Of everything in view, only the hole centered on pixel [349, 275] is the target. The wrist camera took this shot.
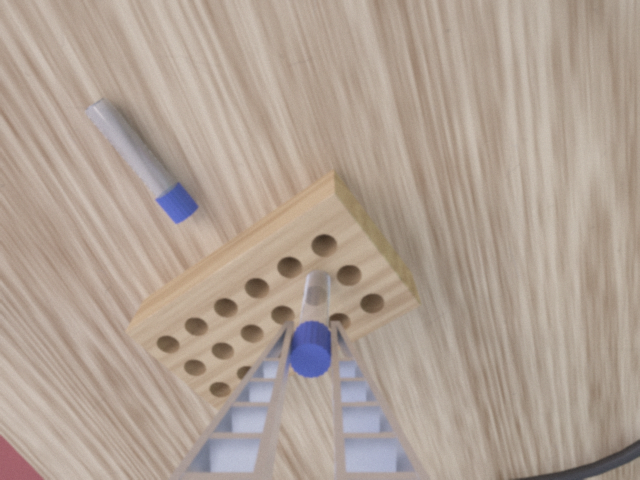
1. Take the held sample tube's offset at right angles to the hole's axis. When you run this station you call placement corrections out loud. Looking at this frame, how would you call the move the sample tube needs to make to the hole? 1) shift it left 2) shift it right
2
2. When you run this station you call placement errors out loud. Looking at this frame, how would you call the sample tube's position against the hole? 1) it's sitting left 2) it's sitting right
1
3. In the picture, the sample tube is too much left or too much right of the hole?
Too much left
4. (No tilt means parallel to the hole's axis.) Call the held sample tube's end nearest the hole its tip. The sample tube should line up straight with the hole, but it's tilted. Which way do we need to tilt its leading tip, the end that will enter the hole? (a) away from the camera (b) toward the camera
b
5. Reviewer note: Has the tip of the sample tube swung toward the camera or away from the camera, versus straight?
The tip has swung 7.4° away from the camera.
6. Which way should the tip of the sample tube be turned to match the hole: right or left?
Left
